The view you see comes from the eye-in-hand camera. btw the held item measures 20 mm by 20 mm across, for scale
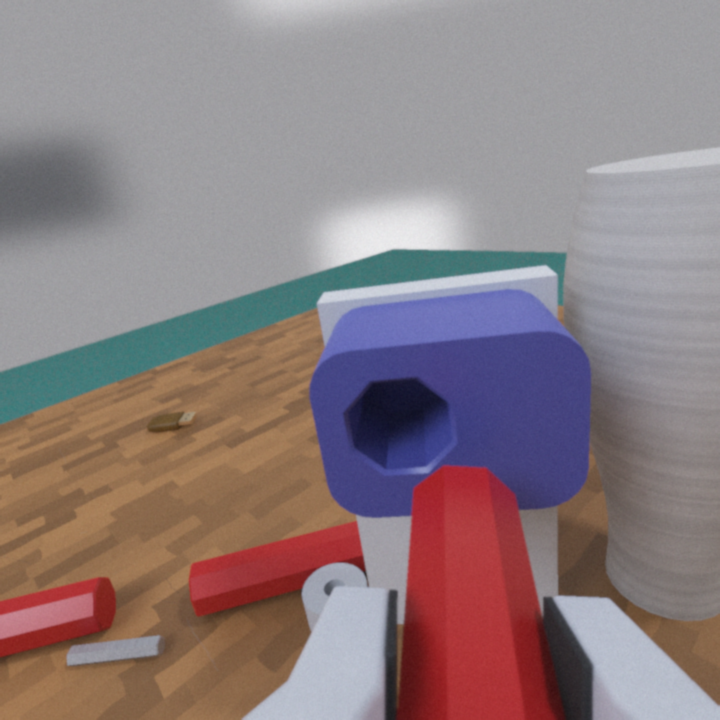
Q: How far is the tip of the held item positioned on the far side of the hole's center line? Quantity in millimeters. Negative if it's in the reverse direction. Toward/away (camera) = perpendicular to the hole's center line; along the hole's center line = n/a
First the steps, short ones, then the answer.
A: Leading end at (462, 505), hole at (400, 428)
Gap along the axis ≈ 14.5 mm
Pushed straight in, it lands at (456, 464)
Its miss has a component of 38.1 px further from the camera
Scale that way ≈ 3.74 px/mm
Offset = 38.1 / 3.74 = 10.2 mm
=> 10.2
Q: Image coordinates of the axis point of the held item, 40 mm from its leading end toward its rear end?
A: (475, 702)
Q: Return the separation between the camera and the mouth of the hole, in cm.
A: 11.4 cm
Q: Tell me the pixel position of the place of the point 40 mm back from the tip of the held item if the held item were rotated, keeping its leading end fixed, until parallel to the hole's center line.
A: (491, 703)
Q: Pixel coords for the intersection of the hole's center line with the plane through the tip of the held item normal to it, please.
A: (398, 465)
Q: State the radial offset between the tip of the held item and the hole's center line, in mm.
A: 16.0 mm
